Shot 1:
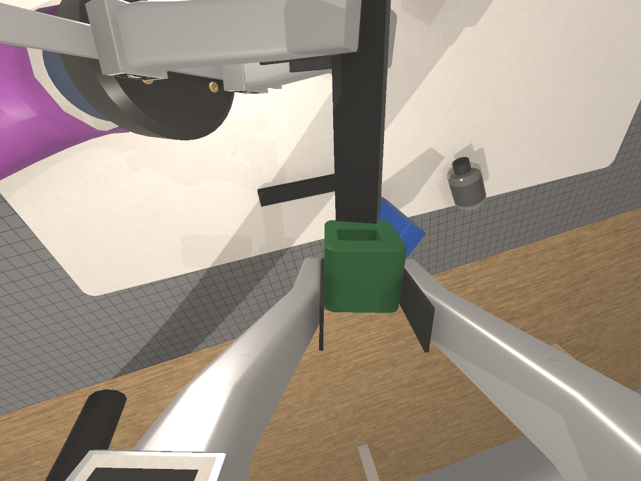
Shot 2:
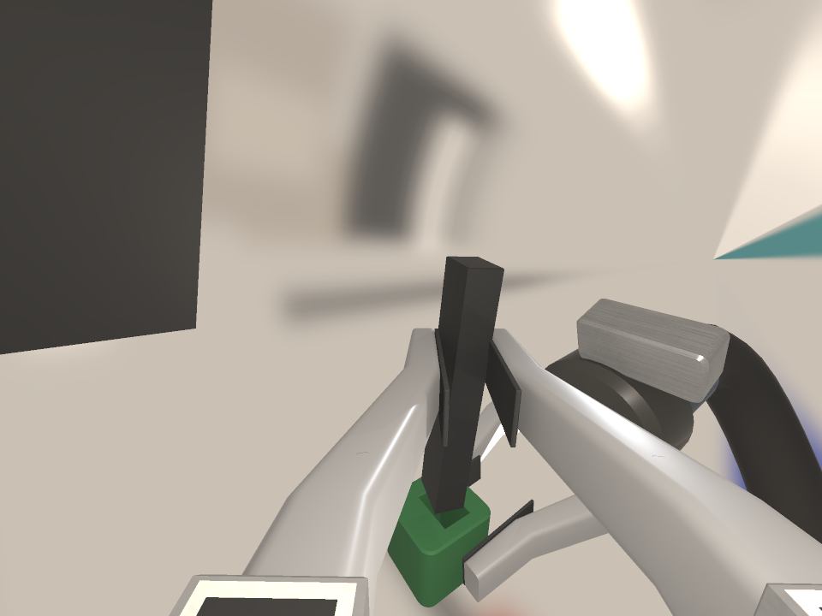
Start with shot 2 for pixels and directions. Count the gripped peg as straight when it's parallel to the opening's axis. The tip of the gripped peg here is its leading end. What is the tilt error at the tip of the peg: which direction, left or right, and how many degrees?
Left, 4°
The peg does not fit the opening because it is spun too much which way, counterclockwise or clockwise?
clockwise
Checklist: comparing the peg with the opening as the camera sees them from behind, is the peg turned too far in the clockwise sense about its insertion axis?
Yes
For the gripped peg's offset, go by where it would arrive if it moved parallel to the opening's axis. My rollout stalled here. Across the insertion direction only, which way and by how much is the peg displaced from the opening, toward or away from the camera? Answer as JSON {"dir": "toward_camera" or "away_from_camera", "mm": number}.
{"dir": "toward_camera", "mm": 1.3}
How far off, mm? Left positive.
1.1 mm
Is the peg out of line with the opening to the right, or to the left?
left
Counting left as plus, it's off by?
1.1 mm
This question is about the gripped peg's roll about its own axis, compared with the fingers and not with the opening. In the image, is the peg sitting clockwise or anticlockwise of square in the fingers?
anticlockwise
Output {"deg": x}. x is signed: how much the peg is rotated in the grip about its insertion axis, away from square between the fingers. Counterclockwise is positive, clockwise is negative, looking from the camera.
{"deg": 17}
